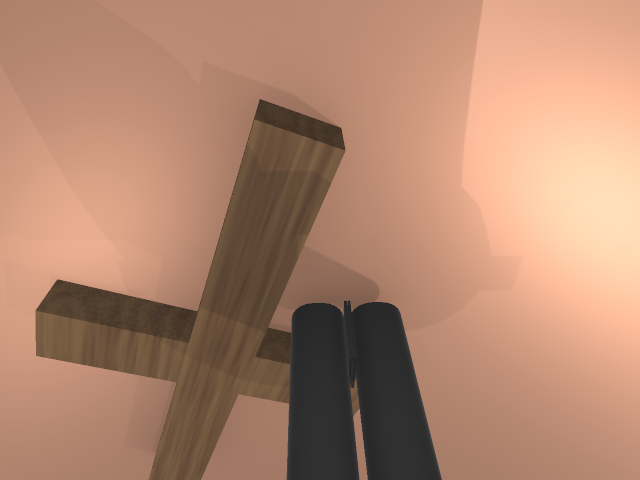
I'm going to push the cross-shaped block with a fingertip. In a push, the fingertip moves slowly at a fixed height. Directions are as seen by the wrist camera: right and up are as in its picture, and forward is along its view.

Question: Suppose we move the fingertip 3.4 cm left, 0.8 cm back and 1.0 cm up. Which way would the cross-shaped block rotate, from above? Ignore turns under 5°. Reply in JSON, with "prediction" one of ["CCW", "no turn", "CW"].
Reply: {"prediction": "CCW"}

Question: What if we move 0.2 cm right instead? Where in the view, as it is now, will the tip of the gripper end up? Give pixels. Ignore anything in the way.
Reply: [354, 316]

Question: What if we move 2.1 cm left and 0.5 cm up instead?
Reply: [264, 298]

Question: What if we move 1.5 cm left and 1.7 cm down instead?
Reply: [288, 382]
